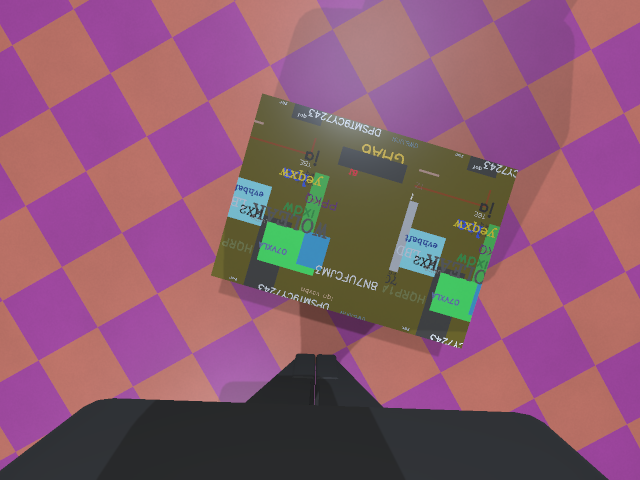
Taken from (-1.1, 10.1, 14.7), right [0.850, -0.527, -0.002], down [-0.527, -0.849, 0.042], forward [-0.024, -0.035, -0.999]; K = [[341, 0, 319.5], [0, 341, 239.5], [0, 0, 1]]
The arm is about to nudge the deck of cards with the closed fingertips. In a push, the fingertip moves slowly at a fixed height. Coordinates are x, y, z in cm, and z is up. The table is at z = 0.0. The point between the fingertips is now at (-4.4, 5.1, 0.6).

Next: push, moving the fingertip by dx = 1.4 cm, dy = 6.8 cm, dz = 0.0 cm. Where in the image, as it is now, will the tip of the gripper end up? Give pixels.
(257, 212)

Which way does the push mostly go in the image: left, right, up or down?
up

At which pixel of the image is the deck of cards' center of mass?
(360, 223)

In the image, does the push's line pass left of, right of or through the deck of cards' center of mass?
Left of it

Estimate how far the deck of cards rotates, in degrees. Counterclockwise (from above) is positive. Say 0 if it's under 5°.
-33

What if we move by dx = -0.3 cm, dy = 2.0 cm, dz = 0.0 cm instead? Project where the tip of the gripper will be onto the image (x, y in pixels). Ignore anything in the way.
(285, 332)

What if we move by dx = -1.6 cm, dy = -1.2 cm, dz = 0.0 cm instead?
(298, 413)
